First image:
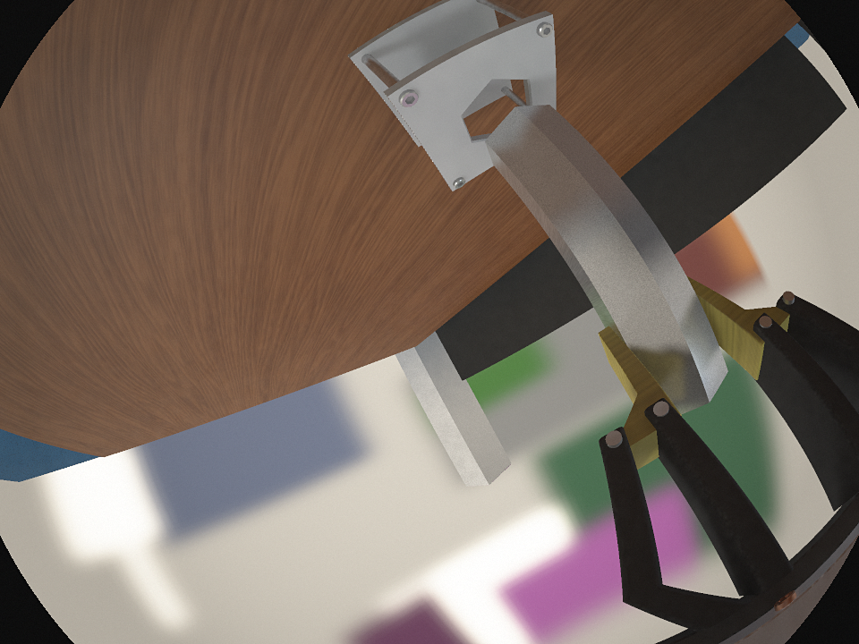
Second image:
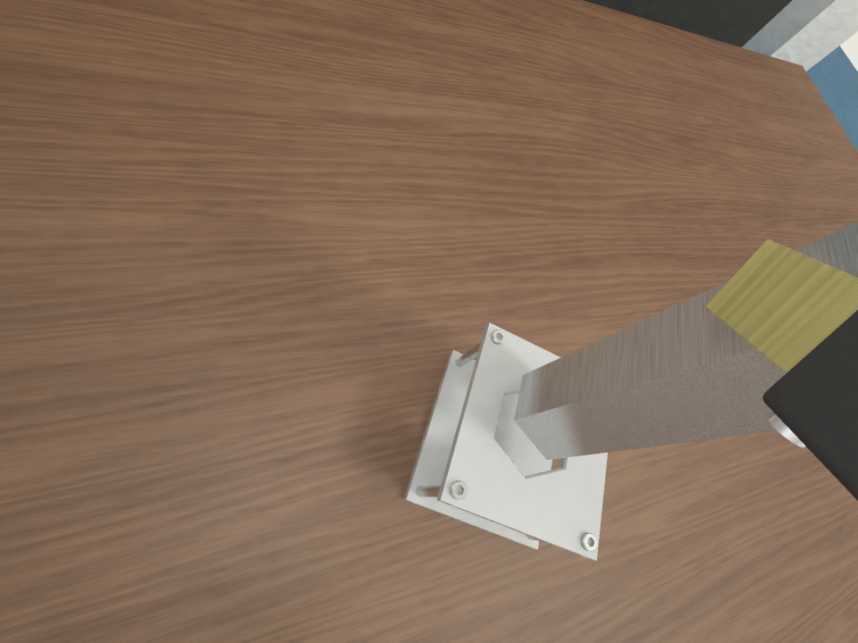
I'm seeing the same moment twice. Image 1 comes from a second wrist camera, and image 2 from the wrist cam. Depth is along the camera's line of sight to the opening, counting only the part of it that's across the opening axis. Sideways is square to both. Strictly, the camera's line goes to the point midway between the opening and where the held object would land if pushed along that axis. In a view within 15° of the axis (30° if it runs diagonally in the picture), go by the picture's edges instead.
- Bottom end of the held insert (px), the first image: [520, 135]
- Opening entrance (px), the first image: [499, 111]
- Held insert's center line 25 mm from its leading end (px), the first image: [556, 173]
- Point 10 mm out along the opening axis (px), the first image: [513, 124]
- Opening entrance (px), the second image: [534, 430]
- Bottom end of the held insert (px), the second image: [553, 412]
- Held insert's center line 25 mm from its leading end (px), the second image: [596, 400]
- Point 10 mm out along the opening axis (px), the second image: [548, 427]
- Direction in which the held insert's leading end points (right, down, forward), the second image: [-0.36, 0.36, 0.86]
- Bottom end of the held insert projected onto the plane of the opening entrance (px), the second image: [535, 417]
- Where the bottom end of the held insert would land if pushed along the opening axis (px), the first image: [503, 118]
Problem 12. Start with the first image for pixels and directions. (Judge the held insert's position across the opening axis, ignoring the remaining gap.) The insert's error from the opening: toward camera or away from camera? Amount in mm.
Away from camera, 5.5 mm.
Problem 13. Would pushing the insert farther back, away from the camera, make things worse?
Yes
